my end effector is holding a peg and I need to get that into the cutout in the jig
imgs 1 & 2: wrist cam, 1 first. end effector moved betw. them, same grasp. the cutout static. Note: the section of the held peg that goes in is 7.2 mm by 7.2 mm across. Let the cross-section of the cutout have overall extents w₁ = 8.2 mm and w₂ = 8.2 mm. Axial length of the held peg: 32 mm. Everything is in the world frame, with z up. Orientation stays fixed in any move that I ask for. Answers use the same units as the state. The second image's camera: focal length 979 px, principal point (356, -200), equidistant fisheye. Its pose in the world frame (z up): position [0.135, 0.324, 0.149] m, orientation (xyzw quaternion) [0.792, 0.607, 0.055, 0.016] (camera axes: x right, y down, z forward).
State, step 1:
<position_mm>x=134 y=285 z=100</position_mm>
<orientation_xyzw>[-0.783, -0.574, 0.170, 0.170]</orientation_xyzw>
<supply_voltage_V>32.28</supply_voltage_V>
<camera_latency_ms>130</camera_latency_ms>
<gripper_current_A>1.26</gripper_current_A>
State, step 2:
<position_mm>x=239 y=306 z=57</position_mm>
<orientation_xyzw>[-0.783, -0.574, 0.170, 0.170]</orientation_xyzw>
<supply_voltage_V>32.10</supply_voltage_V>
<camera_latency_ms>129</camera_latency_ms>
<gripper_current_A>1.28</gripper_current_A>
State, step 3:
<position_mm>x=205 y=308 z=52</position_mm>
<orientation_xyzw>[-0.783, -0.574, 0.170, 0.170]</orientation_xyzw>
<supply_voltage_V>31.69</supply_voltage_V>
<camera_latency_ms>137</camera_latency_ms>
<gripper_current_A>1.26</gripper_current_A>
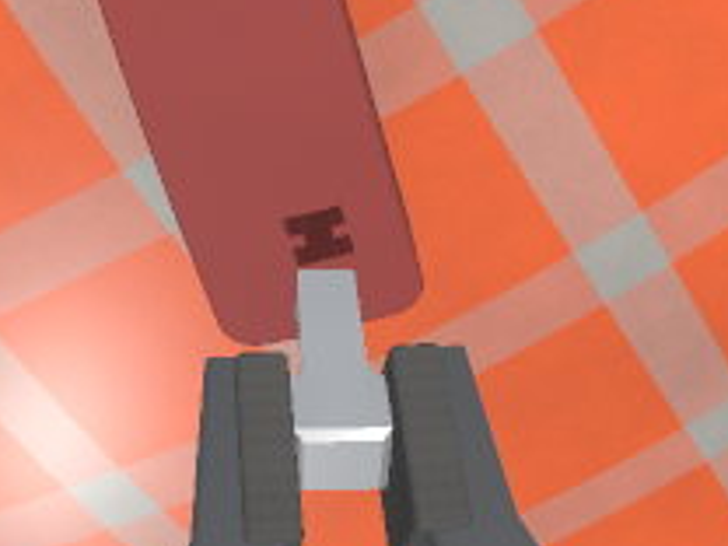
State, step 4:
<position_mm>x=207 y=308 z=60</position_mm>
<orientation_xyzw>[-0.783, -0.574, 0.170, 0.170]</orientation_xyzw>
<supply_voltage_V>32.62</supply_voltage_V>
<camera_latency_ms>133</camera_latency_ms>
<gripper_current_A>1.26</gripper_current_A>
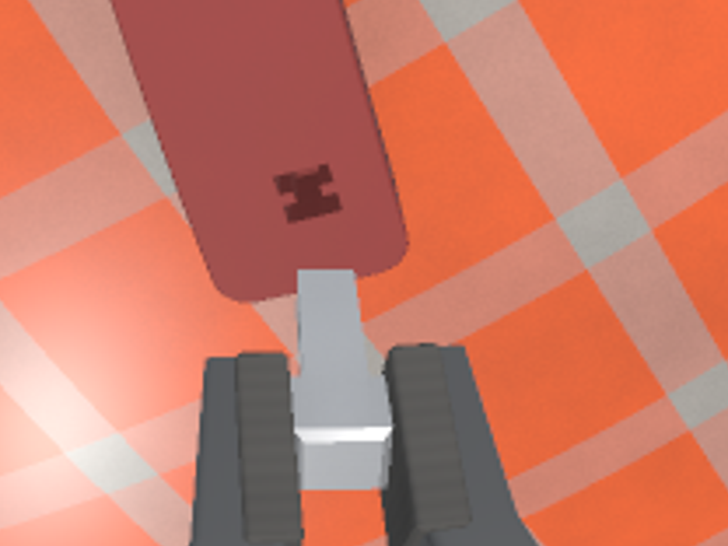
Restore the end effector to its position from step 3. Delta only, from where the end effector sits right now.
x=-2 y=0 z=-8

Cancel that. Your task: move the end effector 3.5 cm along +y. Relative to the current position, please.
x=0 y=35 z=0
